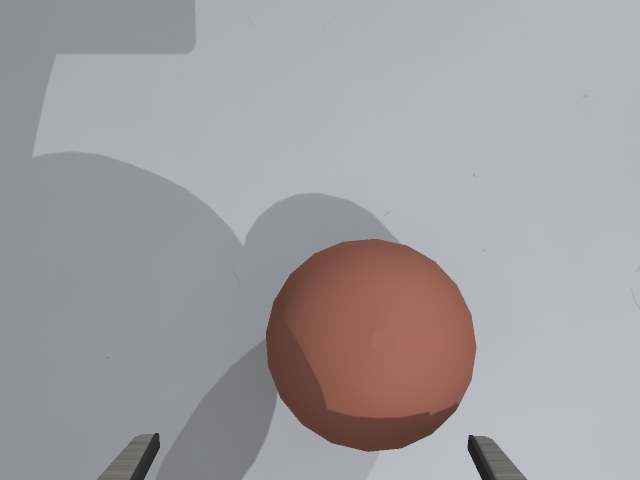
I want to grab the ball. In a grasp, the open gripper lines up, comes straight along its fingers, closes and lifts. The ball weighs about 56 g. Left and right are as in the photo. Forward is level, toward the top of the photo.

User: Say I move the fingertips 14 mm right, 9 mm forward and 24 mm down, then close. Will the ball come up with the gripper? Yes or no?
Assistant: No
